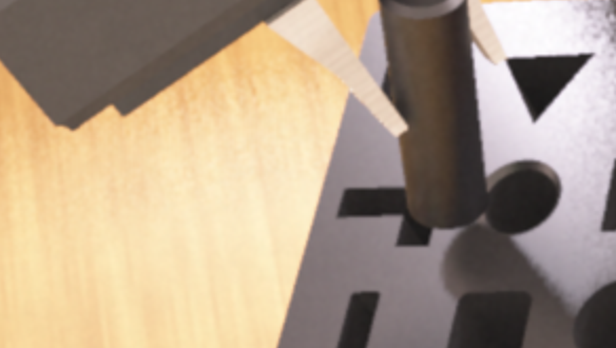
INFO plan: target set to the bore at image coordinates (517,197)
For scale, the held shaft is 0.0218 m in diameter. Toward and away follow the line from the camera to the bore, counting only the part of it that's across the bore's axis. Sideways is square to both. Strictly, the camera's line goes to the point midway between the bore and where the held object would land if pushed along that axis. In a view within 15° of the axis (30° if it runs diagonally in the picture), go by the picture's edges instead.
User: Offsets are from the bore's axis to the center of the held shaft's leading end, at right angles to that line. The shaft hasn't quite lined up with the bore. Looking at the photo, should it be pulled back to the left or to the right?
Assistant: It should be pulled back to the right.

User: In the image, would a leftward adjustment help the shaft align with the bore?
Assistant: No

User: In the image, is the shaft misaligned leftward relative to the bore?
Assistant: Yes

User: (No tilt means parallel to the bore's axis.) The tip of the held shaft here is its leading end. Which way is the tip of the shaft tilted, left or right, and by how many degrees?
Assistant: Left, 19 degrees
